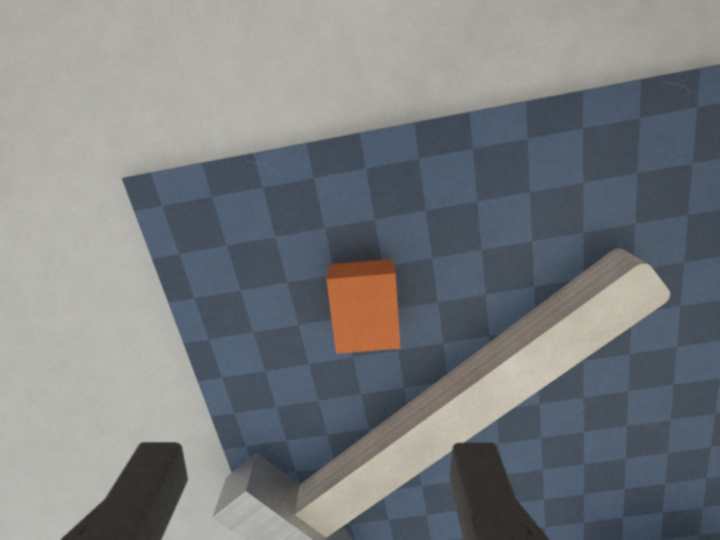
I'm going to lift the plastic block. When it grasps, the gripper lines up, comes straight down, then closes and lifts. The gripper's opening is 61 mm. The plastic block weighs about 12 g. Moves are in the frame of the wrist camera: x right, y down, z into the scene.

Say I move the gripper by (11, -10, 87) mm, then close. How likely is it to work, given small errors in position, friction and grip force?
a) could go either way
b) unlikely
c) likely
a
